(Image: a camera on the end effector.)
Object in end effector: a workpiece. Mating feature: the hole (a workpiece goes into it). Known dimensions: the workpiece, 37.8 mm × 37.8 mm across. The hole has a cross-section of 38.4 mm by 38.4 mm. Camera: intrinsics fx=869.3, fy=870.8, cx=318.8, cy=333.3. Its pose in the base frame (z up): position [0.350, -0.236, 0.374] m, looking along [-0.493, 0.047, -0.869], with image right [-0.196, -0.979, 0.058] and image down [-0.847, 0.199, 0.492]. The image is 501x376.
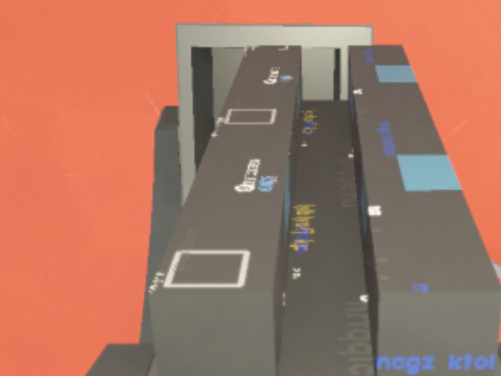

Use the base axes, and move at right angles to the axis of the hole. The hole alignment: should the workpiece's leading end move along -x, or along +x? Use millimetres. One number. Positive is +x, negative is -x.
2.0
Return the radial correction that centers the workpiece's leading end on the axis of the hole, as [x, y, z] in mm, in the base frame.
[2.0, 15.0, -0.4]
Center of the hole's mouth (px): x=266, y=124
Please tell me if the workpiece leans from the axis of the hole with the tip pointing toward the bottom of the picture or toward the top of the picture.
Up
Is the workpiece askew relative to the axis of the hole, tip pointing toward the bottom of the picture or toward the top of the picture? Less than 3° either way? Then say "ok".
Up
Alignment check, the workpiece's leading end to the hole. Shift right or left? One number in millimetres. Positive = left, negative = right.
15.1
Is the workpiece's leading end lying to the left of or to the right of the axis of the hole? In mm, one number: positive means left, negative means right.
-15.1
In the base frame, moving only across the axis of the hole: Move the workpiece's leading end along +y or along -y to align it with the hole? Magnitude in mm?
+y, 15.0 mm
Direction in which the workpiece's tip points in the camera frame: [0.00, -0.48, 0.88]
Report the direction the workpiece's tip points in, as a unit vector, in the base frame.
[-0.02, -0.06, -1.00]
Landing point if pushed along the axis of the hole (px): x=324, y=120
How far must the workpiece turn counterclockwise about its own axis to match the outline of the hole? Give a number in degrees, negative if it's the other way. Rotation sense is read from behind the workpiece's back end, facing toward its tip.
-1
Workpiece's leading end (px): x=325, y=122
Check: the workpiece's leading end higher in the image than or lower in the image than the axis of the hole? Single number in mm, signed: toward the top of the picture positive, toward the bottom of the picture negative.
1.0
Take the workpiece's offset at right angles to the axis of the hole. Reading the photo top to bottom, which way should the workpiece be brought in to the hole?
Toward the bottom
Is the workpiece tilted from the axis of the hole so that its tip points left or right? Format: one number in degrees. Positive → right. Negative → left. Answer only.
1
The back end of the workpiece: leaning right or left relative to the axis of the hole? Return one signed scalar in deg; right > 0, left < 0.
-1
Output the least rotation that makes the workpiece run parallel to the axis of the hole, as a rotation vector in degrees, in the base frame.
[3, 10, -1]
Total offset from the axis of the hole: 15.1 mm
